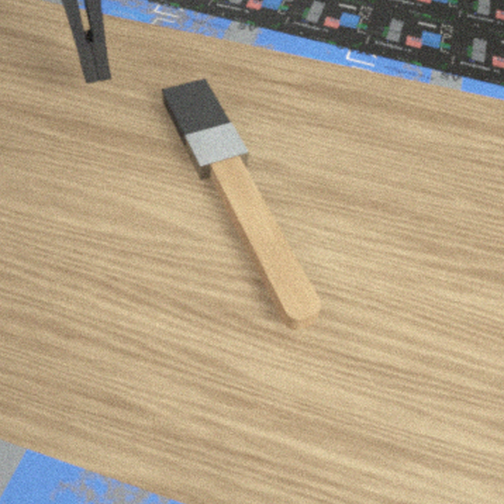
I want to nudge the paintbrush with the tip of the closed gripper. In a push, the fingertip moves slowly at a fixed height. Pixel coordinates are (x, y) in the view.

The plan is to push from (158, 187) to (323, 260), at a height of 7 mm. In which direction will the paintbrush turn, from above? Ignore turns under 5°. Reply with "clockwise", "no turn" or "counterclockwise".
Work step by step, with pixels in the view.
In the view, it goes mostly right.
The center of mass is at (229, 174).
The push's line passes below the center of mass.
Pushing right, below the center of mass, turns it counterclockwise.
Answer: counterclockwise
